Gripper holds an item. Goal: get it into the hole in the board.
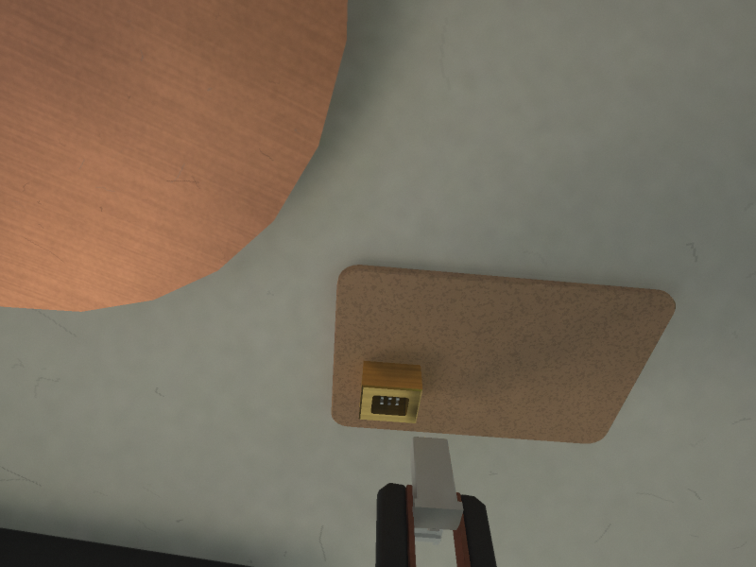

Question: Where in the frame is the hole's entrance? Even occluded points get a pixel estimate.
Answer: (389, 405)
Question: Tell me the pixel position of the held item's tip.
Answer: (428, 445)
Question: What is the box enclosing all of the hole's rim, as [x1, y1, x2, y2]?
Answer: [370, 395, 409, 416]
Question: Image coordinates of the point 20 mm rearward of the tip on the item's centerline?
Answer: (436, 517)
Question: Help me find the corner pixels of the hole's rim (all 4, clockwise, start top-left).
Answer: (372, 395), (409, 397), (406, 416), (370, 413)
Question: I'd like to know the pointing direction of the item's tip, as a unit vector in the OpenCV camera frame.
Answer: [0.01, -0.47, 0.88]
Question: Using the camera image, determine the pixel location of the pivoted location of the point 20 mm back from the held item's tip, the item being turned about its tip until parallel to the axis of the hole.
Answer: (435, 522)
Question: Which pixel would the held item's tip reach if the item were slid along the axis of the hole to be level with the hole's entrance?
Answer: (426, 429)
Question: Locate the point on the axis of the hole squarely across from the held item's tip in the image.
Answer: (389, 422)
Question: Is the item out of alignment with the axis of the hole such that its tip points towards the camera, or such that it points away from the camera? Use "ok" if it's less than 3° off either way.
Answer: away
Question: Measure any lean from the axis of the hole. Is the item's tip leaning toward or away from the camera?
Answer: It's leaning away from the camera.
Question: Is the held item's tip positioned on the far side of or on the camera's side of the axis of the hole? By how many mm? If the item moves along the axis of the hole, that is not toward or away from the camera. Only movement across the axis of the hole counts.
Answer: far side, 9.5 mm
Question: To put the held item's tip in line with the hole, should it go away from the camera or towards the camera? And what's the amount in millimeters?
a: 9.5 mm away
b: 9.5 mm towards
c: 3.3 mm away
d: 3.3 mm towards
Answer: b
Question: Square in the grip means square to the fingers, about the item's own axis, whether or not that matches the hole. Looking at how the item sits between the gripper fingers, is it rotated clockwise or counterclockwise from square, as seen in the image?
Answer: Counterclockwise
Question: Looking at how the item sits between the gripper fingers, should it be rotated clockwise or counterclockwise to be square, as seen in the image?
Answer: Clockwise
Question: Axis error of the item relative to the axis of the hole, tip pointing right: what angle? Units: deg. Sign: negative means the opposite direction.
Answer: -1
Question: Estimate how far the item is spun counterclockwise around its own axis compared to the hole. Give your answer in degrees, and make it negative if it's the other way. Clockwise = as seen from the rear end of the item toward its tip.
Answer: 0
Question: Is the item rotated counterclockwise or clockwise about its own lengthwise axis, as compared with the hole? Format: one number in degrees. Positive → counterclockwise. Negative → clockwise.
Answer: 0
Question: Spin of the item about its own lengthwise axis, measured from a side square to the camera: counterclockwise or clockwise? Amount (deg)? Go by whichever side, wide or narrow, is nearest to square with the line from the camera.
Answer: clockwise, 13°
